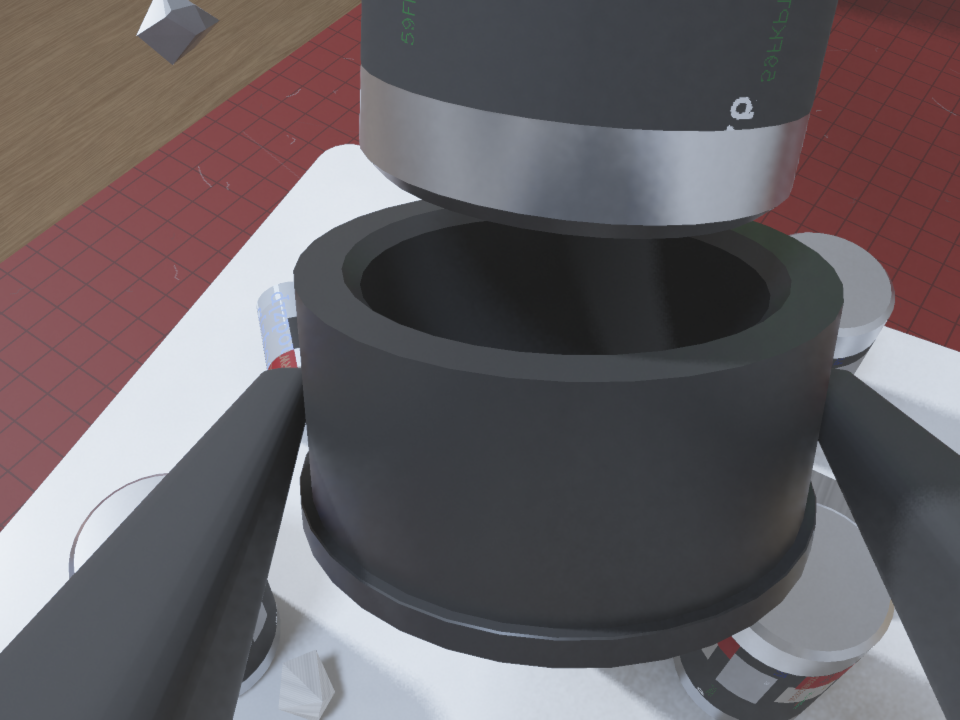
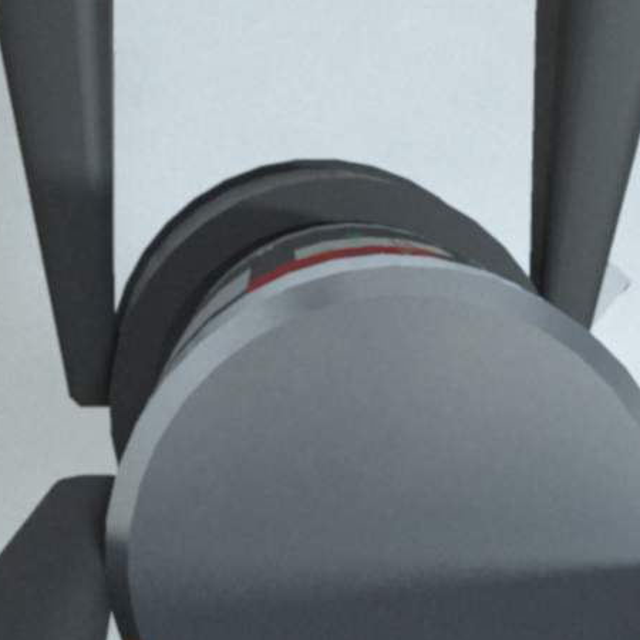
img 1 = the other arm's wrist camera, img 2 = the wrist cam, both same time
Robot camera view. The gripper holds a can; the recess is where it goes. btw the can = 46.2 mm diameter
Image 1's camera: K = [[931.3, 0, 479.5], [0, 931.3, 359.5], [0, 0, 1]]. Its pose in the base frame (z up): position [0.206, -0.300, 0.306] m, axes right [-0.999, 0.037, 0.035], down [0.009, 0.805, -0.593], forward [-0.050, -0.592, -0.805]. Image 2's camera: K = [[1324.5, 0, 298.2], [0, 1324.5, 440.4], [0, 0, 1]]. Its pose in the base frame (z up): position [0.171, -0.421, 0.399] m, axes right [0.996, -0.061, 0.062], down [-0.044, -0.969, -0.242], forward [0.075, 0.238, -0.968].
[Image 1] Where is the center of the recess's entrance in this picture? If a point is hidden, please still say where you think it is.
(562, 261)
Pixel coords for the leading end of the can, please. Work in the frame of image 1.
(571, 170)
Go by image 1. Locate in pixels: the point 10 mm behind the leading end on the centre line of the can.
(583, 77)
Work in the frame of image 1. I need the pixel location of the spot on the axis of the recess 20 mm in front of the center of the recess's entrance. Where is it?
(570, 87)
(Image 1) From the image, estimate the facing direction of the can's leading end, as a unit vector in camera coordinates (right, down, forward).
[-0.08, 0.88, 0.46]
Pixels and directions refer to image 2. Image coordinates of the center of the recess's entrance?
(339, 410)
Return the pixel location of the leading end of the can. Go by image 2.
(350, 404)
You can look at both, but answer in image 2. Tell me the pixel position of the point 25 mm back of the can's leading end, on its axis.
(363, 446)
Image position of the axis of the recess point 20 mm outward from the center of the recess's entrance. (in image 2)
(359, 445)
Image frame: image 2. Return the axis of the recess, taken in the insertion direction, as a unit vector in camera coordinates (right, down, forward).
[-0.09, -0.24, 0.97]
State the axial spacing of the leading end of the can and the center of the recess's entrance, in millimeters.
11.6
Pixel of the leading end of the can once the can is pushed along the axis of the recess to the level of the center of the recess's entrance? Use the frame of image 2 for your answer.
(339, 386)
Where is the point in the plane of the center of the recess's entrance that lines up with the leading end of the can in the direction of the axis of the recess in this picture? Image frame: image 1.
(566, 270)
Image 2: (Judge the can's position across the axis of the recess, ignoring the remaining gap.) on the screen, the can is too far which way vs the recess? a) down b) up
b
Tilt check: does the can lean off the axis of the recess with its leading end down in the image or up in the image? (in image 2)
down
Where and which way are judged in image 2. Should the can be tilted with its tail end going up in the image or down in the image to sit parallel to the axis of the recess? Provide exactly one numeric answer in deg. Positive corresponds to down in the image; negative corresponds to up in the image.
1.8
